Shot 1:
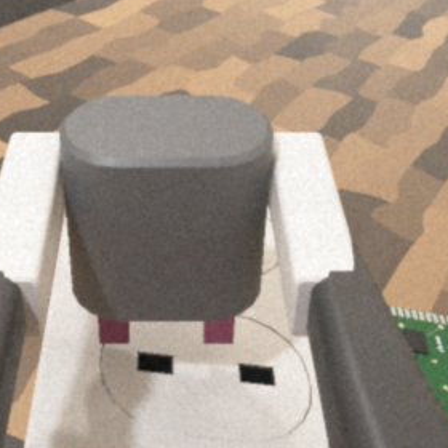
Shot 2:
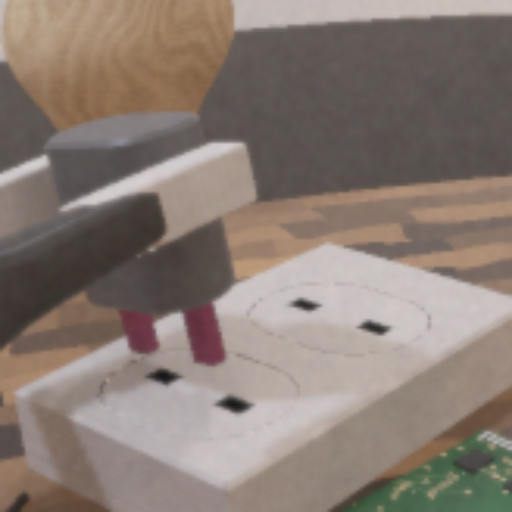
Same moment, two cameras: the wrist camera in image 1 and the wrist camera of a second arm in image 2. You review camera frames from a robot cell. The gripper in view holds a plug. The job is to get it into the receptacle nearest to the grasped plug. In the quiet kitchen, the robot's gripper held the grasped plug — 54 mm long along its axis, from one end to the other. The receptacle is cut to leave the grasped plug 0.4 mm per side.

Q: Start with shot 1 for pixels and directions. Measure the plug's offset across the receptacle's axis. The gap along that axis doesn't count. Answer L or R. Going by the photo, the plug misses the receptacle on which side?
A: L
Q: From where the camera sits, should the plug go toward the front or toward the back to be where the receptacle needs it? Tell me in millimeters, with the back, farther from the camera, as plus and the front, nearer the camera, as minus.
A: -1.3 mm
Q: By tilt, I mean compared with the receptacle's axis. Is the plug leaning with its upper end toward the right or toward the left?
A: Its upper end is leaning toward the left.
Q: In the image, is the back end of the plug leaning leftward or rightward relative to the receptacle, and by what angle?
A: Leftward, 8°
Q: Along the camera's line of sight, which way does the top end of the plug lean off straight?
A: Toward the camera
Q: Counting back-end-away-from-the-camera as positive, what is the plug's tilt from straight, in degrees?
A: -5 degrees
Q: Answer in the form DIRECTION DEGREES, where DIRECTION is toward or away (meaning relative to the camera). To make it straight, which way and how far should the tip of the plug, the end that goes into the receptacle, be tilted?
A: toward 5
